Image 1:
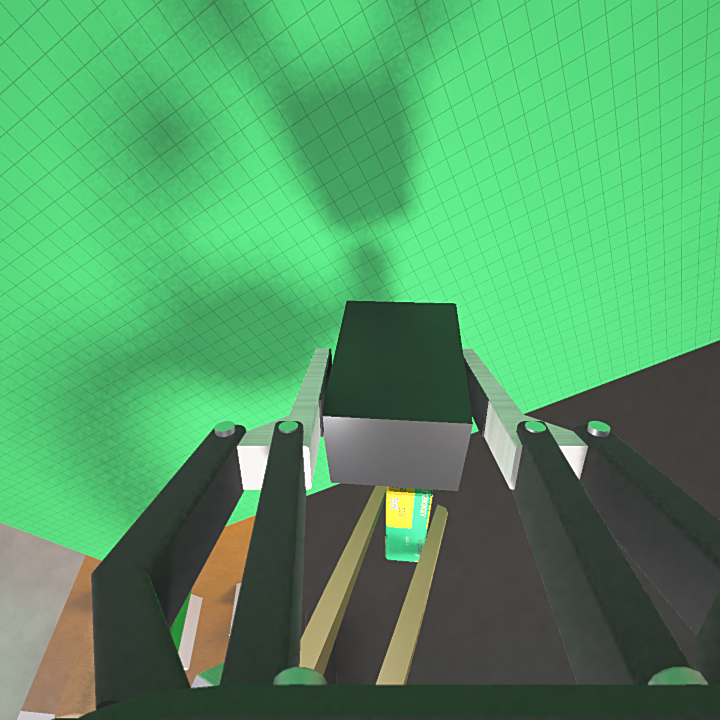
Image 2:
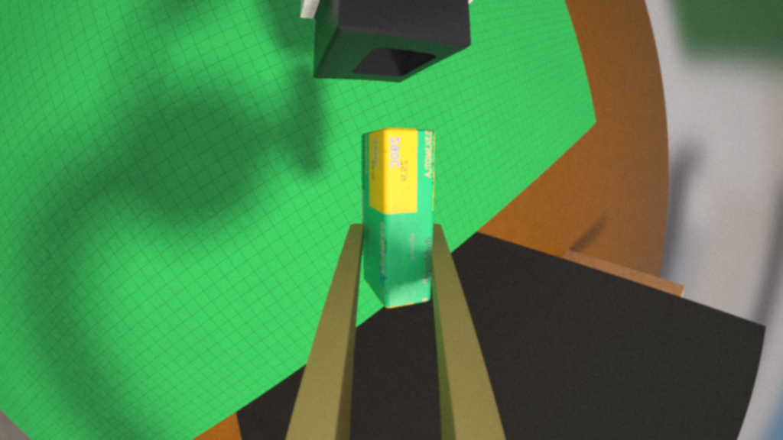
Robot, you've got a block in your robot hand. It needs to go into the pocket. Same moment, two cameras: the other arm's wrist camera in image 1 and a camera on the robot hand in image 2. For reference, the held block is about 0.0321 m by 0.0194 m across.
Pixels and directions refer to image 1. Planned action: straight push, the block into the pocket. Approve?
Yes. It's lined up and straight, so push it straight in.
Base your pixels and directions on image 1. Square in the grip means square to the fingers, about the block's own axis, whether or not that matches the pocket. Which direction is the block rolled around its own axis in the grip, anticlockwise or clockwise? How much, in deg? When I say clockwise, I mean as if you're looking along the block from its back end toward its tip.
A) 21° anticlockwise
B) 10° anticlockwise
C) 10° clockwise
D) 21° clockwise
D
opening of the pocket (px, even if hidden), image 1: [408, 421]
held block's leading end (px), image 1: [409, 461]
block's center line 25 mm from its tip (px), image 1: [407, 492]
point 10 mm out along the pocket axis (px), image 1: [407, 436]
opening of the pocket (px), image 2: [390, 64]
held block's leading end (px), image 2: [394, 131]
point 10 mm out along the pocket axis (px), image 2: [390, 88]
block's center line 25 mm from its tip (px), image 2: [394, 194]
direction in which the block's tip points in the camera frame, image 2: [0.00, -0.98, -0.22]
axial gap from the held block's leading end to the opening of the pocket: 27.3 mm
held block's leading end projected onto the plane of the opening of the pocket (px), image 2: [394, 64]
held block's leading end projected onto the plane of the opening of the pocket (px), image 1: [412, 421]
